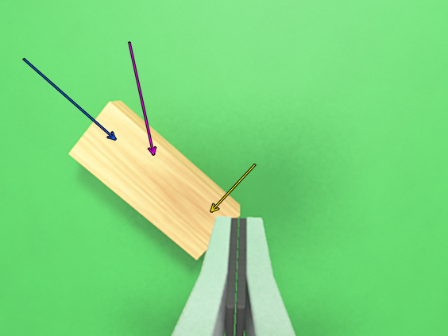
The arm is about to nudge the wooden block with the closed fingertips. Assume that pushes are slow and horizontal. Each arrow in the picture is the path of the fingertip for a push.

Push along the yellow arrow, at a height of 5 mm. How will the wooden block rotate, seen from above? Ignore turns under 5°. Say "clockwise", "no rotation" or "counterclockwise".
clockwise
